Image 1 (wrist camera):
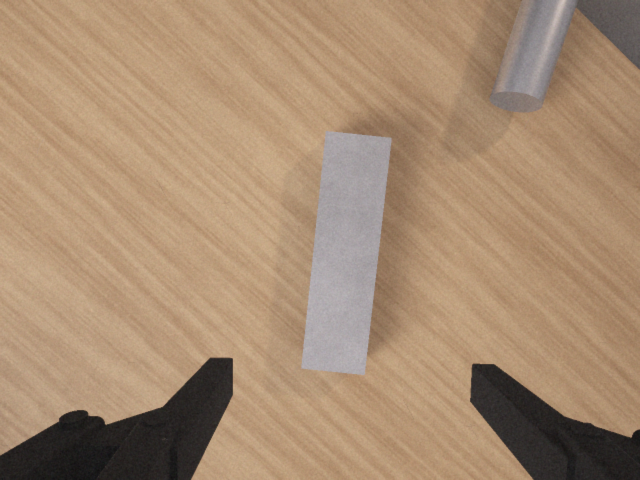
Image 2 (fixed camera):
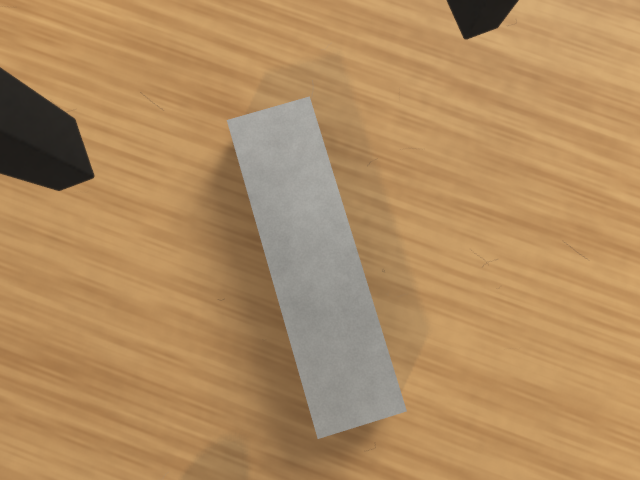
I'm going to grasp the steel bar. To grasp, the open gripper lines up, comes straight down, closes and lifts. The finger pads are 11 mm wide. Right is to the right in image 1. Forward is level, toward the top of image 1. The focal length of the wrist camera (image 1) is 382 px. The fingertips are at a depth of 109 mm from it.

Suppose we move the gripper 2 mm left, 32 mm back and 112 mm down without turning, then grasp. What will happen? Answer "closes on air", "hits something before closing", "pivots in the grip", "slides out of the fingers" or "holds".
pivots in the grip

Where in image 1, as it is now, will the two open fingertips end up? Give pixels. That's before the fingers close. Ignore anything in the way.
(274, 349) and (391, 352)
